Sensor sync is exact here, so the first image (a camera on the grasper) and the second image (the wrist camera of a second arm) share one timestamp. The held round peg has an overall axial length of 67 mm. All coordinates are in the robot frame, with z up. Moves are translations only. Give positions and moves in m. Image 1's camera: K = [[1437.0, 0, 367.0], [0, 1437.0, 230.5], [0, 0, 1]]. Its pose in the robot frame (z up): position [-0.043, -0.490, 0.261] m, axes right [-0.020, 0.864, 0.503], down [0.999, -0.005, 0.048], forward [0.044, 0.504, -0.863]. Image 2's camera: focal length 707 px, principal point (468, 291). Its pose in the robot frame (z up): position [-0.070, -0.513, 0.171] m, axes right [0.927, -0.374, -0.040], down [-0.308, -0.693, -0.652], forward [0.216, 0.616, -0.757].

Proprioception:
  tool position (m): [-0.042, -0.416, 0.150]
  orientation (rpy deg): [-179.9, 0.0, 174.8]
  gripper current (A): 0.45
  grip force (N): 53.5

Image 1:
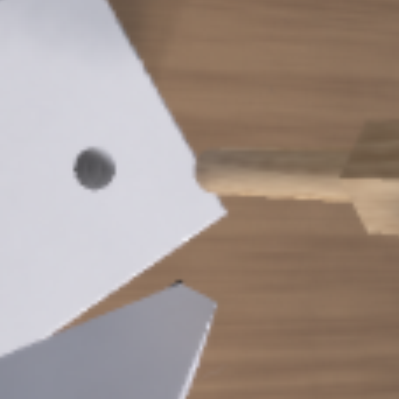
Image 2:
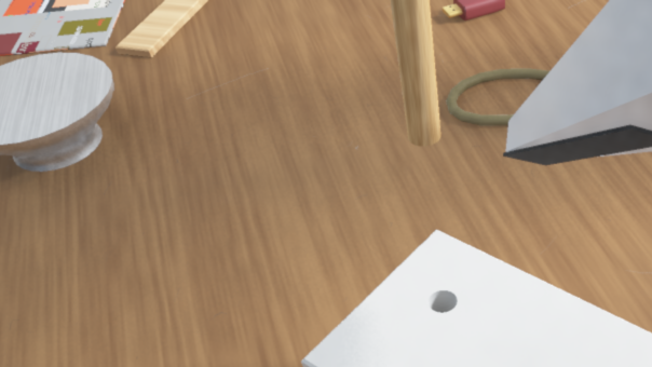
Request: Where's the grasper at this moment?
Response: [-0.042, -0.416, 0.150]
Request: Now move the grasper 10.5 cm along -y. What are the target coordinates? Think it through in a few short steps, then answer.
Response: Now at [-0.042, -0.416, 0.150]
Move by [0.000, -0.105, 0.000]
x: -0.042 + 0.000 = -0.042
y: -0.416 - 0.105 = -0.521
z: 0.150 + 0.000 = 0.150
Final answer: [-0.042, -0.521, 0.150]
